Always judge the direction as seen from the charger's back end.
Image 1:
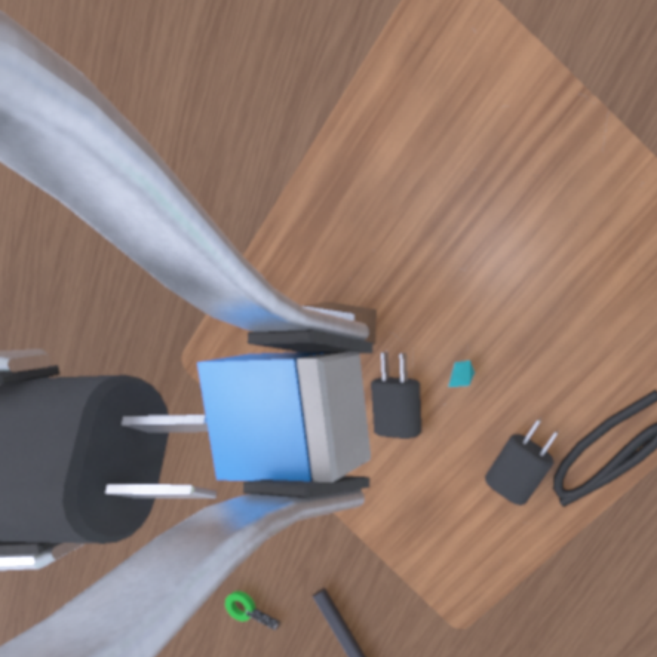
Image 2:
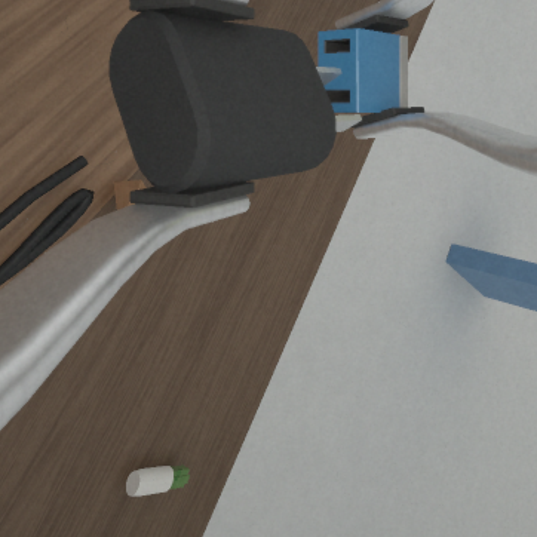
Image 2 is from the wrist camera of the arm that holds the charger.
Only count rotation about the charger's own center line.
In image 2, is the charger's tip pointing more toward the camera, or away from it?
away
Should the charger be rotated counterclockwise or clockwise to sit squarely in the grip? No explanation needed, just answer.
clockwise
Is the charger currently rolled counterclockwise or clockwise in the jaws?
counterclockwise
